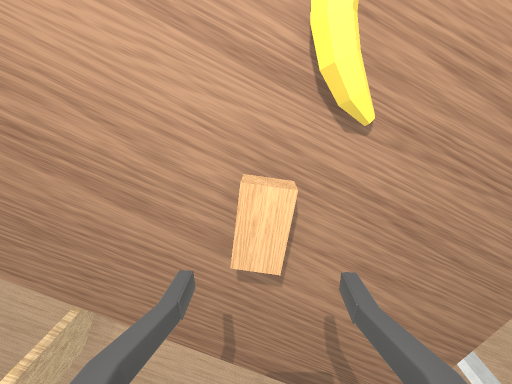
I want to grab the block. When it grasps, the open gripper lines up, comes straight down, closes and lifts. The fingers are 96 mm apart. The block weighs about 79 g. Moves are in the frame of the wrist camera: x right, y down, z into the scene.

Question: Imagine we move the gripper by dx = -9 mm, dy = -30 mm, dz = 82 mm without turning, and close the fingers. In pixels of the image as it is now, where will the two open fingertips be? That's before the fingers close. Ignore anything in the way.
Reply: [207, 219] and [300, 219]

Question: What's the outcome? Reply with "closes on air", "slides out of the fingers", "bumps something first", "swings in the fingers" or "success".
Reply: success
